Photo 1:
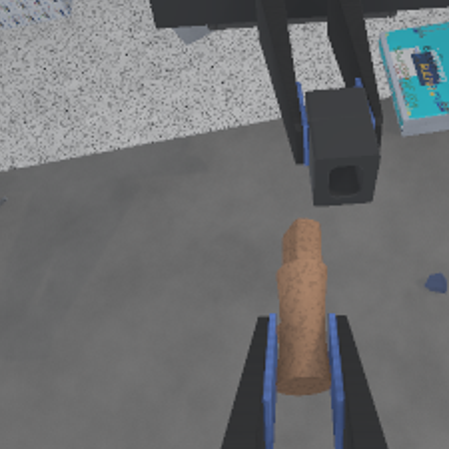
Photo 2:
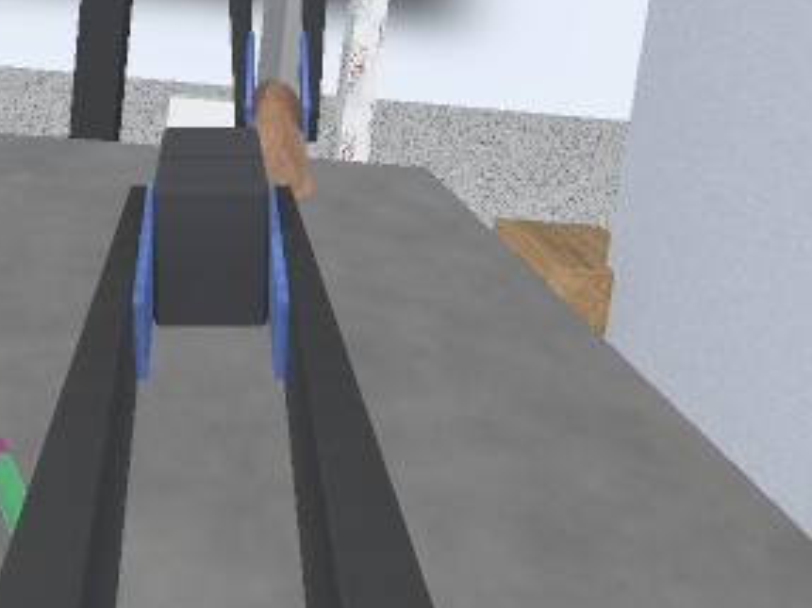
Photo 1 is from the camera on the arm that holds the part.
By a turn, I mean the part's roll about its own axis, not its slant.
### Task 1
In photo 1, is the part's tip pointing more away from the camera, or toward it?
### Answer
Away
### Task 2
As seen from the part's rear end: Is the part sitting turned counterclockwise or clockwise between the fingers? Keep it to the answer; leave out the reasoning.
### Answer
Clockwise
